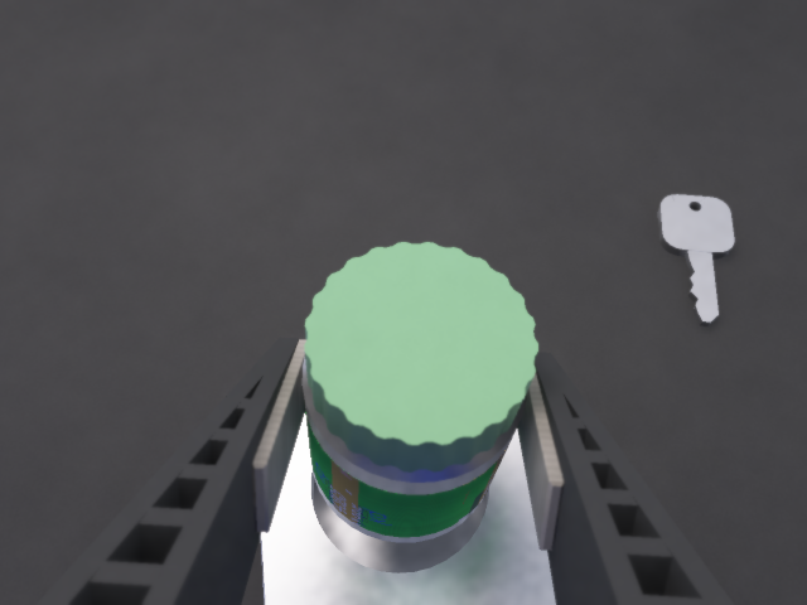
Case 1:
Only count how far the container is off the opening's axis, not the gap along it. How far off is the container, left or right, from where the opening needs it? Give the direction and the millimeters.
1.0 mm right

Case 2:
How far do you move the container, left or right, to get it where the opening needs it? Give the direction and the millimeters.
1.0 mm left

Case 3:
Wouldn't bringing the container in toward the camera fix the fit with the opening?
Yes

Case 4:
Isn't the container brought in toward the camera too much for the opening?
No

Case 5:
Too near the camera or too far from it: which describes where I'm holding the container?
Too far from it.

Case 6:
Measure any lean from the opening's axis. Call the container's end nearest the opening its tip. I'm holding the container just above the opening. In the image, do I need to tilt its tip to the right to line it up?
Yes

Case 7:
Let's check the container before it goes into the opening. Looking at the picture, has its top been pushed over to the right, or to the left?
Right

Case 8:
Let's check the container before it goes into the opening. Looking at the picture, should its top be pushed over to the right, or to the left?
Left
